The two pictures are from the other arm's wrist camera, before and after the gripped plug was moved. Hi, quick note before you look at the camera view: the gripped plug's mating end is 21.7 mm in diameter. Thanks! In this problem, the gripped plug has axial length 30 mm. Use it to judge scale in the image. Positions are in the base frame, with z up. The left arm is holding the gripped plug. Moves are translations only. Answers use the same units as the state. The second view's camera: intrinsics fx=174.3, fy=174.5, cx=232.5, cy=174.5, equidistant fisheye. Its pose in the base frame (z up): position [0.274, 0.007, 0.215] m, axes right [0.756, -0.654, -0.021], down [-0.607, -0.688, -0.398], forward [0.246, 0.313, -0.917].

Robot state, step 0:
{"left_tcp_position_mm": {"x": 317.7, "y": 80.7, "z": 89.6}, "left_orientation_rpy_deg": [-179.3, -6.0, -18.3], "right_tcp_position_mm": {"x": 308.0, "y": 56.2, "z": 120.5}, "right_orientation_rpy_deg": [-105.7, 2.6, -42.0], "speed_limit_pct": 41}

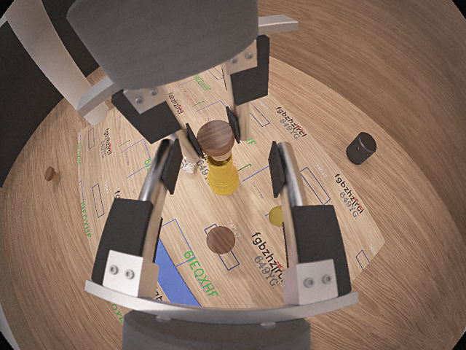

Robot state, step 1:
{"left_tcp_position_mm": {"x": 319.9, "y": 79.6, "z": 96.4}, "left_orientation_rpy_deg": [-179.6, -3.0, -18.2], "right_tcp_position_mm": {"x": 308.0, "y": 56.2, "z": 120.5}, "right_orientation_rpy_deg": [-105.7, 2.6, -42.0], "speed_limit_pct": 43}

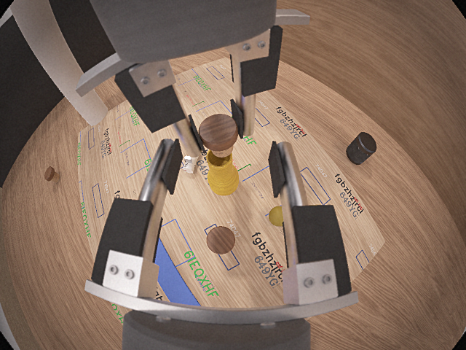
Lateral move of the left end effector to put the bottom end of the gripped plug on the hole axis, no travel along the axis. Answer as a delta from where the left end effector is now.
{"x": -4.1, "y": 1.2, "z": 0.0}
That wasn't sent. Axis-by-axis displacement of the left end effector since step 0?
{"x": 2.2, "y": -1.1, "z": 6.8}
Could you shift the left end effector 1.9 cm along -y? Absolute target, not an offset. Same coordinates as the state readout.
{"x": 319.9, "y": 60.6, "z": 96.4}
